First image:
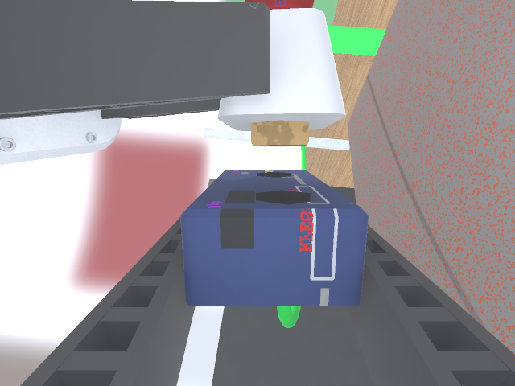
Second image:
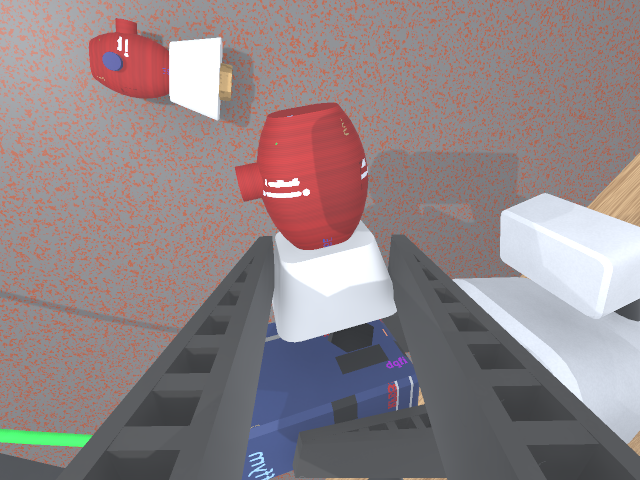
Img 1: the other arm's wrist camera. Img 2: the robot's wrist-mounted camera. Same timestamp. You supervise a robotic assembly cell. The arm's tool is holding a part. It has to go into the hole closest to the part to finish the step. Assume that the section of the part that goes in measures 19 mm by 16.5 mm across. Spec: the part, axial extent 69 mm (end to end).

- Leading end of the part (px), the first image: [279, 145]
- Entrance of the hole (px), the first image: [284, 196]
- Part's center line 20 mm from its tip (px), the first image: [279, 76]
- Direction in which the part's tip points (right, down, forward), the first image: [0.01, 0.99, 0.14]
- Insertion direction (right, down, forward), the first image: [0.00, 0.98, 0.20]
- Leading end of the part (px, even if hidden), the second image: [334, 311]
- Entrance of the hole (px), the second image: [351, 333]
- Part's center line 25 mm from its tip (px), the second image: [325, 253]
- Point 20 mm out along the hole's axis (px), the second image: [349, 292]
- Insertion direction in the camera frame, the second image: [0.08, 0.88, 0.48]
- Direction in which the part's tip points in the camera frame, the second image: [0.14, 0.86, 0.50]
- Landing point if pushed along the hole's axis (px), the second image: [336, 340]
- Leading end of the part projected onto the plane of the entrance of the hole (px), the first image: [278, 192]

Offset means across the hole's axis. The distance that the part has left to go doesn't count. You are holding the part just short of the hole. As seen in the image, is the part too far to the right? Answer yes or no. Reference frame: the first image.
No

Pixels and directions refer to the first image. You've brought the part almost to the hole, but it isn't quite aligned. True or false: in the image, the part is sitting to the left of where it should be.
True

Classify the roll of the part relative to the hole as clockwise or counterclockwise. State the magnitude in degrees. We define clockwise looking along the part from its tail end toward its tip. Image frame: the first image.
4 degrees clockwise

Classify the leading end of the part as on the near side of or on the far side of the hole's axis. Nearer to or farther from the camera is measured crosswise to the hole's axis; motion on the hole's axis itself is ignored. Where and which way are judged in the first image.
Far side

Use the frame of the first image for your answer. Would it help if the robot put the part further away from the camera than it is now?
No

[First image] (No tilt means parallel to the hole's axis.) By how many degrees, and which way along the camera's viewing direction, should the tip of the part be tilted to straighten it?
4° away from the camera

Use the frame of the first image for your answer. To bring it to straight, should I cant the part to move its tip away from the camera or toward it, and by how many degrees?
Tip away from the camera, 4°

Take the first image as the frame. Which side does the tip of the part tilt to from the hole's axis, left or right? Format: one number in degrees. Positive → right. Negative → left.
+1

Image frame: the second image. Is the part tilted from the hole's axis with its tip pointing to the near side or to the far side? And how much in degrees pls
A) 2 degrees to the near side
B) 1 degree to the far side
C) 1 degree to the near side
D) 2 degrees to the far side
D

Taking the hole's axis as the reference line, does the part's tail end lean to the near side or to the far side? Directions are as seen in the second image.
Near side
